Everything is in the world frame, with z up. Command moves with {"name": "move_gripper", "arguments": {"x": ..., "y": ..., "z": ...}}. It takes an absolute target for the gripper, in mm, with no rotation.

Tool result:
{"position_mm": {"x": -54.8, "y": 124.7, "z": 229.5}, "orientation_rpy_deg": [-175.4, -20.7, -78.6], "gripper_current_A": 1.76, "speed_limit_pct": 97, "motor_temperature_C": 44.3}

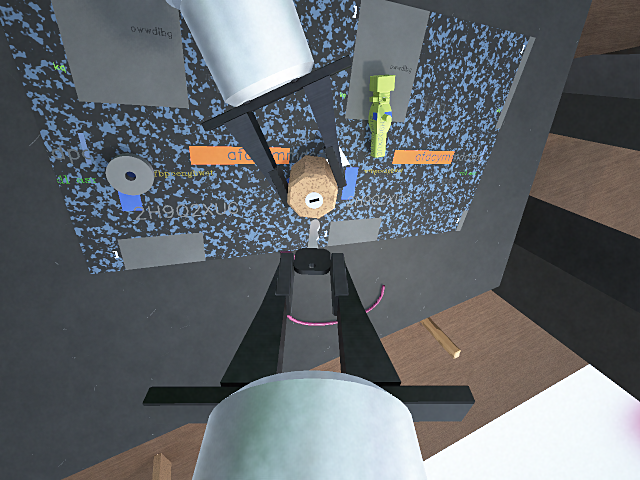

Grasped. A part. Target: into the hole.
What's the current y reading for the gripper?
124.7 mm
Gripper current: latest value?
1.76 A
